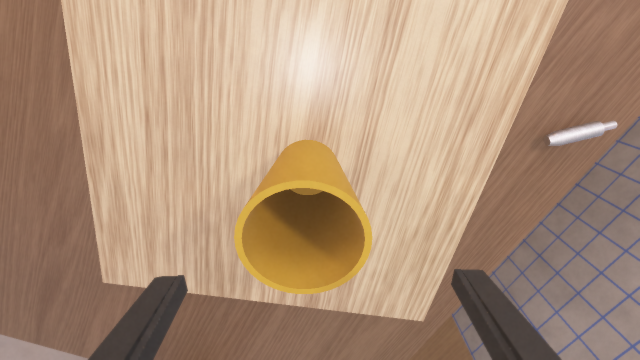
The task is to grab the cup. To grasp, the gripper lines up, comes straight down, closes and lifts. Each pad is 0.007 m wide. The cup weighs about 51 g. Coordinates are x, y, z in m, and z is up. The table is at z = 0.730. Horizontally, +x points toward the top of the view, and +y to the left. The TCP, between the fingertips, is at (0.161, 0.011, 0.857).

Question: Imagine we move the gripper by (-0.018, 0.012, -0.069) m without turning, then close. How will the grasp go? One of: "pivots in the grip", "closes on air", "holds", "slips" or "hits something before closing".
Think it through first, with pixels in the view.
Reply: Open fingertips: (217, 218) and (377, 215)
Their height above the table: 0.058 m
Way in: clear.
The fingers overlap it by 0.030 m from their tips.
Width at the pads: 0.063 m
Once gripped, the pads press on it about 10° from head-on.
Weight: about 51 g
Center of mass: (306, 197), 0.005 m horizontally from the middle of where it's gripped
The pads can hold that.
Answer: holds

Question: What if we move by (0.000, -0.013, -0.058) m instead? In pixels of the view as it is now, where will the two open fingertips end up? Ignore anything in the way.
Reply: (255, 199) and (431, 196)

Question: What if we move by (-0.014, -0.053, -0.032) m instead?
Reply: (336, 253) and (533, 249)

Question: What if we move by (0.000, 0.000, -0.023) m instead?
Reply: (207, 241) and (429, 236)

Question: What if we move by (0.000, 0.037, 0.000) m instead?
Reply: (75, 283) and (342, 277)

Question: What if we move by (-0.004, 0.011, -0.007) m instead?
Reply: (166, 275) and (413, 269)

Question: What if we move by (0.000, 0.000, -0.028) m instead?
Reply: (212, 233) and (424, 228)

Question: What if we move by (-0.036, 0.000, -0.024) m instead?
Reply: (220, 305) and (416, 301)

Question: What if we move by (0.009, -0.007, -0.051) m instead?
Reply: (237, 191) and (426, 187)
